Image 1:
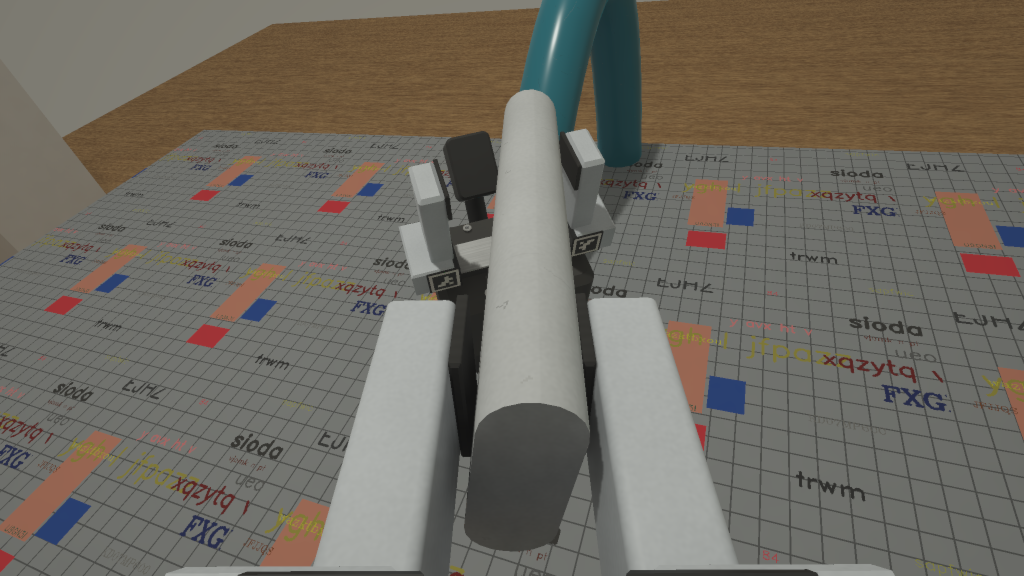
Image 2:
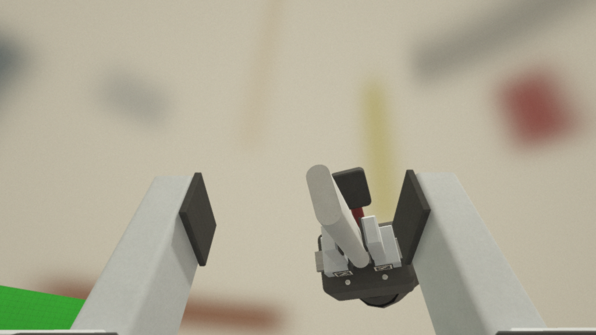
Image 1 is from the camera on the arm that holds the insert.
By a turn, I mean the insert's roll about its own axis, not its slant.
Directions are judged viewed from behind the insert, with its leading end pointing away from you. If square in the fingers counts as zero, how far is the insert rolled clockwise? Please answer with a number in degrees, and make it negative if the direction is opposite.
8
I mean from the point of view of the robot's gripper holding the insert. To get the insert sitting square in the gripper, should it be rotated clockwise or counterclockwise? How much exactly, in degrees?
counterclockwise, 8 degrees
